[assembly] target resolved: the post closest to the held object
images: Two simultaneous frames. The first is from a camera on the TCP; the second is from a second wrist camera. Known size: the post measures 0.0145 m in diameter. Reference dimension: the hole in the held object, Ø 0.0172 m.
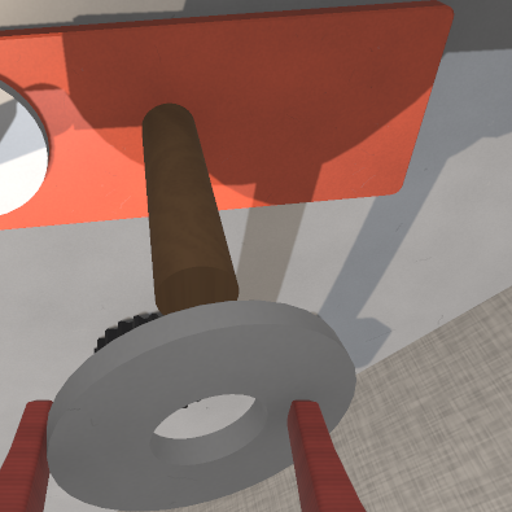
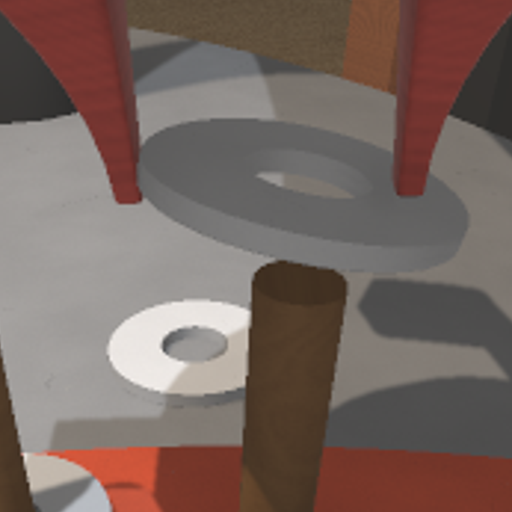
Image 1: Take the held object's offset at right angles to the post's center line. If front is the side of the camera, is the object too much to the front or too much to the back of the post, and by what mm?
Too much to the back, 4.1 mm.
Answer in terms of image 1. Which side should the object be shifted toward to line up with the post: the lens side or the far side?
the lens side
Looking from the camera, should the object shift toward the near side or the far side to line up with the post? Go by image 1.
Near side
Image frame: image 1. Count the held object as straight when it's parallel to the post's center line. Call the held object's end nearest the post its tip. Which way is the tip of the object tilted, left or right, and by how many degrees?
Left, 8 degrees
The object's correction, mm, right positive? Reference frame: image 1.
2.0 mm
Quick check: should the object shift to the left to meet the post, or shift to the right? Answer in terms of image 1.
It should shift to the right.
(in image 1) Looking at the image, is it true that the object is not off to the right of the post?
Yes
